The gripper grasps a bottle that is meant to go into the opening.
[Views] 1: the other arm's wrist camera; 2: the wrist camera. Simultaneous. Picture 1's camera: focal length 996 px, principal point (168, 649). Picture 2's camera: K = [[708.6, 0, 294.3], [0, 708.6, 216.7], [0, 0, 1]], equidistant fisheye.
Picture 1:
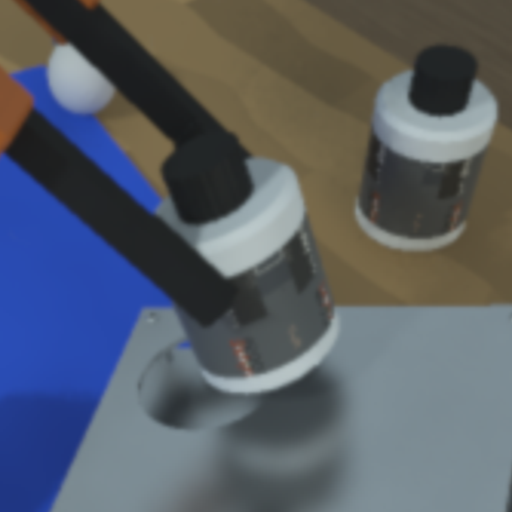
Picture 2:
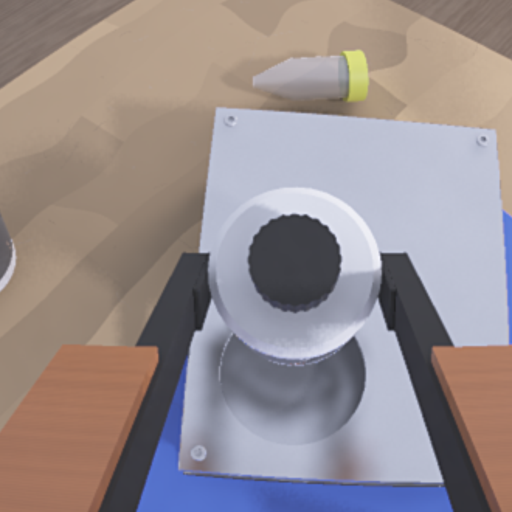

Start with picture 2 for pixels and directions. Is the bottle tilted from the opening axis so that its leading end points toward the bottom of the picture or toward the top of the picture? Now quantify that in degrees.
9.0 degrees up

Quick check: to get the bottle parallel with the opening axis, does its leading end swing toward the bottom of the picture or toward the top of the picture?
Down

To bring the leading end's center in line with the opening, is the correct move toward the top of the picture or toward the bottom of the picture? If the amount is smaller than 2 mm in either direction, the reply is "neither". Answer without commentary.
Down

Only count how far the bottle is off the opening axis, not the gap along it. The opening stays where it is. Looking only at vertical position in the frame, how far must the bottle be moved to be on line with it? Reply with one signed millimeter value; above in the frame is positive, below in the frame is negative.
-20 mm

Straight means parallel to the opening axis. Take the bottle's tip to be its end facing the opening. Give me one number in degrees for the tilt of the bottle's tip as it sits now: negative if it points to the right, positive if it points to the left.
-2.8°

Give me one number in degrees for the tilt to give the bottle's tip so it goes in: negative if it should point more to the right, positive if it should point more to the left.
+2.8°
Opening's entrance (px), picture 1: (208, 376)
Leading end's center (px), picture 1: (270, 349)
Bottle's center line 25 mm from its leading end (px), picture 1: (242, 271)
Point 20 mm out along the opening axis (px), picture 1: (193, 321)
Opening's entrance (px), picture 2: (293, 372)
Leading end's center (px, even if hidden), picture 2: (294, 297)
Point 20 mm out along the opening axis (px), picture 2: (296, 358)
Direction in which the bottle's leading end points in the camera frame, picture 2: [0.00, 0.25, 0.97]
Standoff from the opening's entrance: 9 mm
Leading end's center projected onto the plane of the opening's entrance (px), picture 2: (293, 306)
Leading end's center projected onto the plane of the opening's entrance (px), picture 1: (276, 375)

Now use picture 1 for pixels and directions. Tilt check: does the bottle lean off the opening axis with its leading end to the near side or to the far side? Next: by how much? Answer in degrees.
5.8 degrees to the near side

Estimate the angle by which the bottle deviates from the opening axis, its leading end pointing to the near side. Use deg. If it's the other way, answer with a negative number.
5.8
